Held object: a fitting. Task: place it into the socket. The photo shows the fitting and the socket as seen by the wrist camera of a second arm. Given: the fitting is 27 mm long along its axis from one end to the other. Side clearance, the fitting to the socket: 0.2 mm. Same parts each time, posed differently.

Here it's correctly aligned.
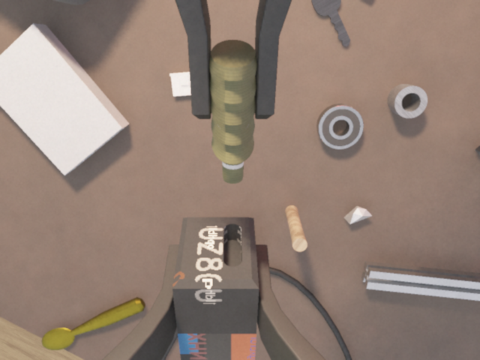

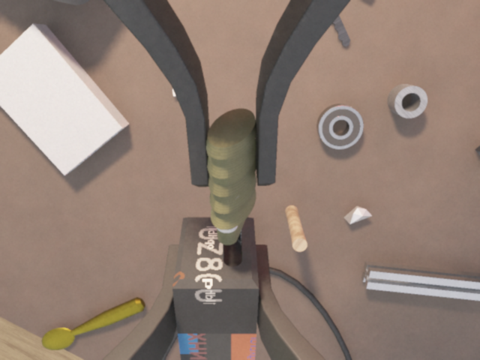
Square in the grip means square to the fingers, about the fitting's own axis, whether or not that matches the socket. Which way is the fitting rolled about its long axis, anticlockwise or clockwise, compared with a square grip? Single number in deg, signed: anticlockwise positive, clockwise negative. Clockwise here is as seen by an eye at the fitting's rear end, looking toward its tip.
-17
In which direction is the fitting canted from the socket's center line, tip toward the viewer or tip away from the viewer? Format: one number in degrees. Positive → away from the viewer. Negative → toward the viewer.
0
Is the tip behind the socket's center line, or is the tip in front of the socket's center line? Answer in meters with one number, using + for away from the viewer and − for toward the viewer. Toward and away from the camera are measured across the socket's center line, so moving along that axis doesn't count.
-0.0050
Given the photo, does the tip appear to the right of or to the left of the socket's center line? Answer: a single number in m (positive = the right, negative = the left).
0.0005
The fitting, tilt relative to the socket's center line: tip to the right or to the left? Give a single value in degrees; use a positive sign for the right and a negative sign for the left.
1
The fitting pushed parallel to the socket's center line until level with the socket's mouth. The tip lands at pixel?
(234, 256)

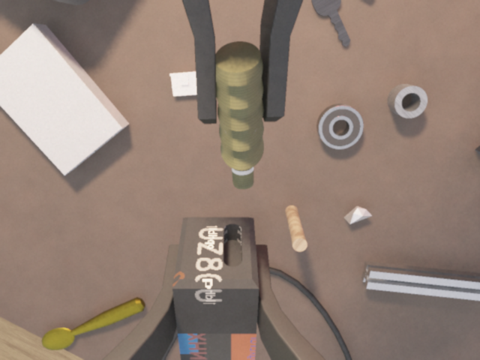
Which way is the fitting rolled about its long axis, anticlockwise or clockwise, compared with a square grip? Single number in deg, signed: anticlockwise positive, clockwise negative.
-6
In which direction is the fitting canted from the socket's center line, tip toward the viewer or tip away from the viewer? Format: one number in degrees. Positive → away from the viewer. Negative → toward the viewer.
1
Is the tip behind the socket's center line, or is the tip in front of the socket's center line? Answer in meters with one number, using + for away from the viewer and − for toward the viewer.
-0.0024
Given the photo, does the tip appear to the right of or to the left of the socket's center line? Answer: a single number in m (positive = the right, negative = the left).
0.0026
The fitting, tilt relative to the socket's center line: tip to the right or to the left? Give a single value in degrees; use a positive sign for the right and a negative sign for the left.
3
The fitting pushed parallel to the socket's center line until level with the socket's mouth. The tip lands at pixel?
(241, 250)

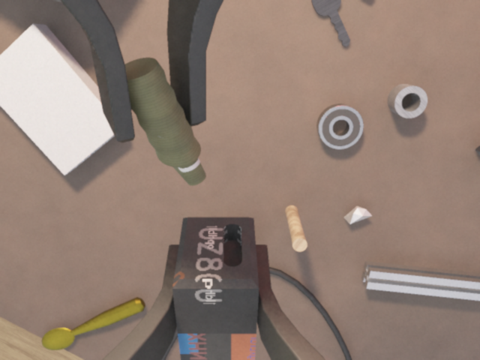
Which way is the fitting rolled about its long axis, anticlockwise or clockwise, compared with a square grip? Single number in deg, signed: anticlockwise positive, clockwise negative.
-2
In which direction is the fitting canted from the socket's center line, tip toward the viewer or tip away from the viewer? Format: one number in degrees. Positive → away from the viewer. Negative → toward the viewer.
-3
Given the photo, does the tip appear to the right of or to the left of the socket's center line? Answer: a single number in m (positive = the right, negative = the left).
-0.0107
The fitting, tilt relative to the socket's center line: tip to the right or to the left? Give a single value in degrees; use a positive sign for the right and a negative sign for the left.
21
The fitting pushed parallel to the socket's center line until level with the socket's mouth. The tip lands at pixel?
(194, 244)

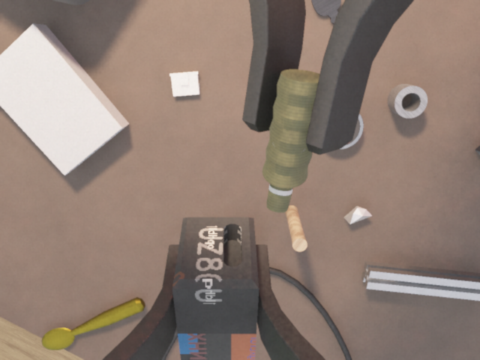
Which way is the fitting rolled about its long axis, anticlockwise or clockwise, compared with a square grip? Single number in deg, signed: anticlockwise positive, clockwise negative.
30
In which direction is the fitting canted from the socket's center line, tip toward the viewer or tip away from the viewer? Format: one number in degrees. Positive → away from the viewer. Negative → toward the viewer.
-12
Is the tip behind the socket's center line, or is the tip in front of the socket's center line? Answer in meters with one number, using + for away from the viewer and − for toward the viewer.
-0.0089
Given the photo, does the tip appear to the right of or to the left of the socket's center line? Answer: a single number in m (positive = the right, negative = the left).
0.0114
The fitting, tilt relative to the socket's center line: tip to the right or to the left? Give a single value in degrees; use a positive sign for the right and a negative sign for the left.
-7
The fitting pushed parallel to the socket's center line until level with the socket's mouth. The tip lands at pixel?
(274, 269)

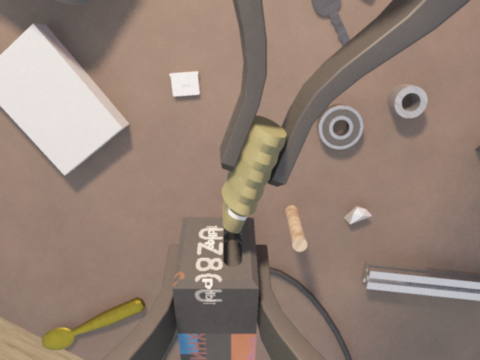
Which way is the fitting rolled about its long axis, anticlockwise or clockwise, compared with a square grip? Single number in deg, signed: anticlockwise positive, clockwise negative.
0
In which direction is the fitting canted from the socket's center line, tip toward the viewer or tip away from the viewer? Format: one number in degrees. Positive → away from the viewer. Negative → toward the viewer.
-13
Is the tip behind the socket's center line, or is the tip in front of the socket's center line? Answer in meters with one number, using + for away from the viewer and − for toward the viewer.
0.0020
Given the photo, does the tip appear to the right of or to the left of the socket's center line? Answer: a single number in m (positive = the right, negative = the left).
-0.0005
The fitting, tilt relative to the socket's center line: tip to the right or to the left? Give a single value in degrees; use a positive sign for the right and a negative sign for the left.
-20
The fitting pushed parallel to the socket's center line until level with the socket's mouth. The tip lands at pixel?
(230, 238)

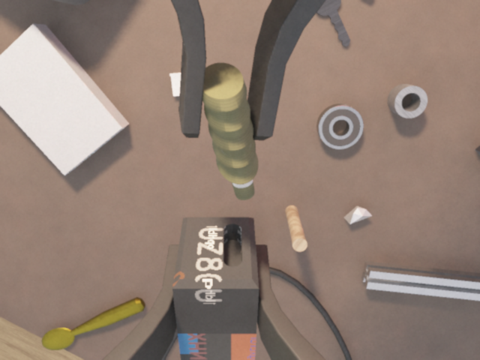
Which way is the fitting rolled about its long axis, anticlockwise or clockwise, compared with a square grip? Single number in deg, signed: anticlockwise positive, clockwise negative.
1
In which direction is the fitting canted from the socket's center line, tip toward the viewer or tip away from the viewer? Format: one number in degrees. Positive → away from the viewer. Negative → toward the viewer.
4
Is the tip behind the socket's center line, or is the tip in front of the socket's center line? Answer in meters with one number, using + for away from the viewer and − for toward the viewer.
0.0008
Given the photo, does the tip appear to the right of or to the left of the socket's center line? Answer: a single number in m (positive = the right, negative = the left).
0.0020
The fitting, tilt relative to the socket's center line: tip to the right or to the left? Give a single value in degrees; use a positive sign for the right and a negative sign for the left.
10
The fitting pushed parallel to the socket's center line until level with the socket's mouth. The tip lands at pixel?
(239, 242)

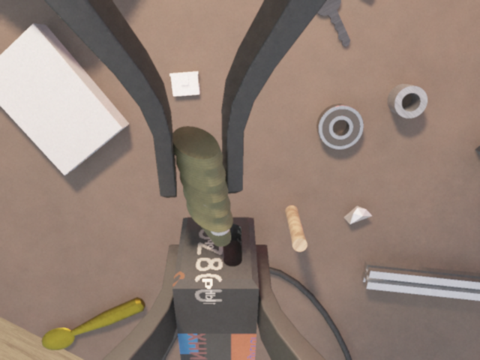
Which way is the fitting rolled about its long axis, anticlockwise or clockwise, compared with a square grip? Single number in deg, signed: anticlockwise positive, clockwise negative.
21
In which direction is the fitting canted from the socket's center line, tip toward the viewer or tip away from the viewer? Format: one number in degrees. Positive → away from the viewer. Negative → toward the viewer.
0
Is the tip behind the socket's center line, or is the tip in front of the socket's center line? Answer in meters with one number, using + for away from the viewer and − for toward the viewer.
0.0008
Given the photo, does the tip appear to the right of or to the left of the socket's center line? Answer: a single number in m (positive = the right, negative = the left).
-0.0055
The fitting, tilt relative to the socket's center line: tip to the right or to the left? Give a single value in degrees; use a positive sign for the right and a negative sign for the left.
7
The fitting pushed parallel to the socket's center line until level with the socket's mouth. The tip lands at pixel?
(213, 242)
